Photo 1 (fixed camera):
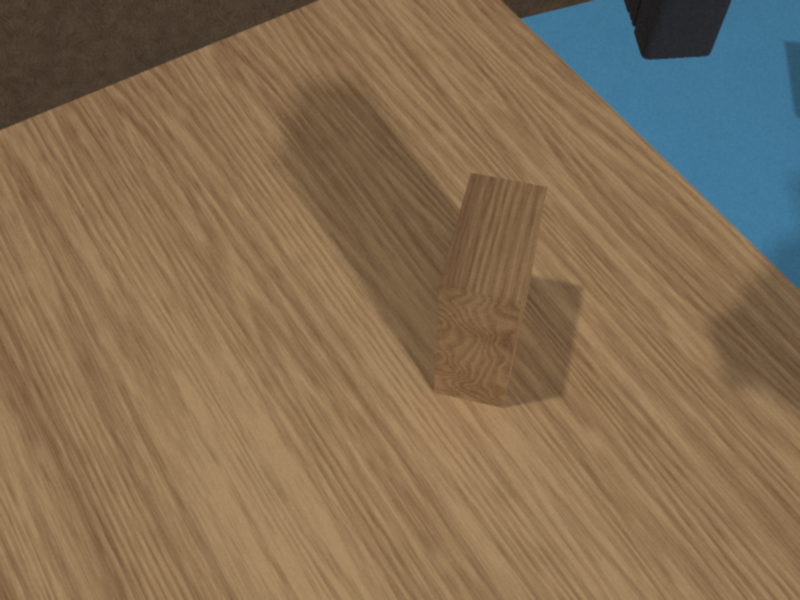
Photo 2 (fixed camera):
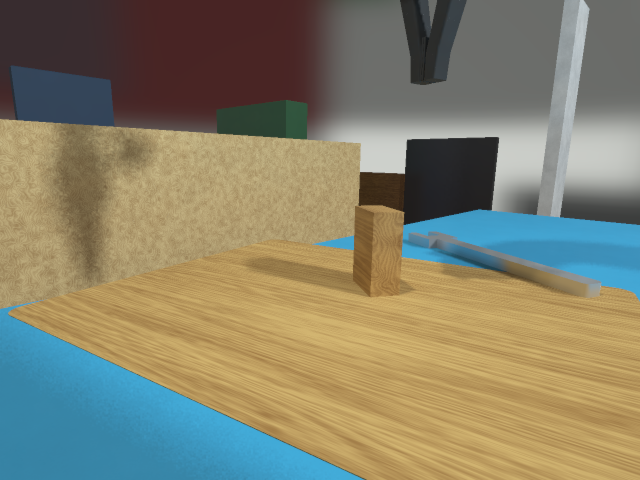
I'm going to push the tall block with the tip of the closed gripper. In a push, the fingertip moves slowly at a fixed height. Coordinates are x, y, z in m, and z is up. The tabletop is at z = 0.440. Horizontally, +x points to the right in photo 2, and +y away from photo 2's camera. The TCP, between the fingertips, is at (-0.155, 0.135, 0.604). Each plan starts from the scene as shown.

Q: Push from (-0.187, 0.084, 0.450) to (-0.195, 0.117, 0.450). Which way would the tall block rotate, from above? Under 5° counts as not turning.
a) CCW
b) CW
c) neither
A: b

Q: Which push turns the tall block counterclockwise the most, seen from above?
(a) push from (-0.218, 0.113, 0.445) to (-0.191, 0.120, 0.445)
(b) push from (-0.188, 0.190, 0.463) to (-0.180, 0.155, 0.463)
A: (a)

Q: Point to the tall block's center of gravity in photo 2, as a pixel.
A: (376, 248)

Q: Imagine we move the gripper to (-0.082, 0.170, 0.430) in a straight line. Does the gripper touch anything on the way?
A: Yes

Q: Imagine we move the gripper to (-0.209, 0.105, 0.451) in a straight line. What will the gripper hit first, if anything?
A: The tall block
